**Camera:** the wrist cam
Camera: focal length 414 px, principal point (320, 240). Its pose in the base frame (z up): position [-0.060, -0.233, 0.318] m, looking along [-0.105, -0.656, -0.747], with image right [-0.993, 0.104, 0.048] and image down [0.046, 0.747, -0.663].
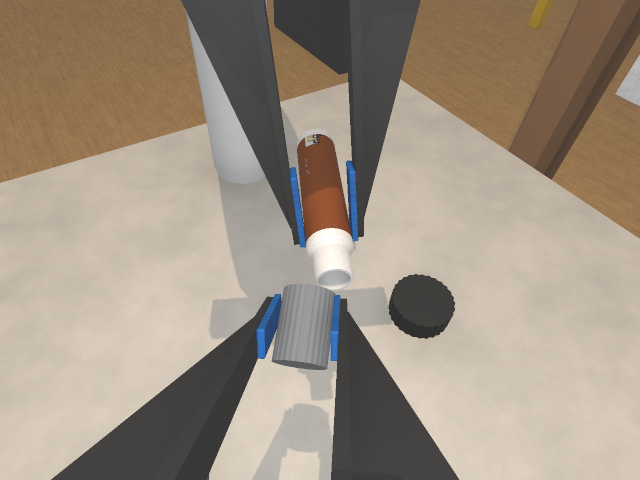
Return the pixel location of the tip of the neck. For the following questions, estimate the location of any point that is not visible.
(334, 280)
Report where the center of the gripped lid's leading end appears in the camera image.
(309, 292)
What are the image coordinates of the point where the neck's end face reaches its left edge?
(315, 282)
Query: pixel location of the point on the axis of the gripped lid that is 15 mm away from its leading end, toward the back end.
(303, 333)
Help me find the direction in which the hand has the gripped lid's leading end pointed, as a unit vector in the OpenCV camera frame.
[0.13, -0.91, 0.40]
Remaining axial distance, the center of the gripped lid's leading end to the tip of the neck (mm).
4 mm
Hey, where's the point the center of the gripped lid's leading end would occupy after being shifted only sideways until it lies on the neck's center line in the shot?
(335, 290)
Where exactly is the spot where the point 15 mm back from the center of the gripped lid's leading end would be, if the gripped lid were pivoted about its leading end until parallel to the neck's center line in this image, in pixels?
(313, 328)
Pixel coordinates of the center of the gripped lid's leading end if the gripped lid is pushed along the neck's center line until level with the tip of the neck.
(308, 282)
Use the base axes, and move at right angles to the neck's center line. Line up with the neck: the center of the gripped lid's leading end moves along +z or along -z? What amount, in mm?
0 mm
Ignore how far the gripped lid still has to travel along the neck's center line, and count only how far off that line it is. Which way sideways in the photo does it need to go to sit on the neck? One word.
right
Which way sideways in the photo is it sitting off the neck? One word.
left
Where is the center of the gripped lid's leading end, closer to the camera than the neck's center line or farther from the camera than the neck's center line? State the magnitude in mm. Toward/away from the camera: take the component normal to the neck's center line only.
1 mm closer
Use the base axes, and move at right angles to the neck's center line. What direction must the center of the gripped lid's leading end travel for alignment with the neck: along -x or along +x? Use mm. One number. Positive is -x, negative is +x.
10
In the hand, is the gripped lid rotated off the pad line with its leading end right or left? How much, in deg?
5° right
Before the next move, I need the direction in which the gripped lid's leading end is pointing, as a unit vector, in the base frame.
[-0.21, -0.93, 0.31]
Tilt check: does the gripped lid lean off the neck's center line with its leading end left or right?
Right
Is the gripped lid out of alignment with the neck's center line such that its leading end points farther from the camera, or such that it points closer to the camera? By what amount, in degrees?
17° closer
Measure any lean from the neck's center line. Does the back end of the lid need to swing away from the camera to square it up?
No
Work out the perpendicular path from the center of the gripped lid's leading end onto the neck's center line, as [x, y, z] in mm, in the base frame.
[-9.6, 0.1, 0.4]
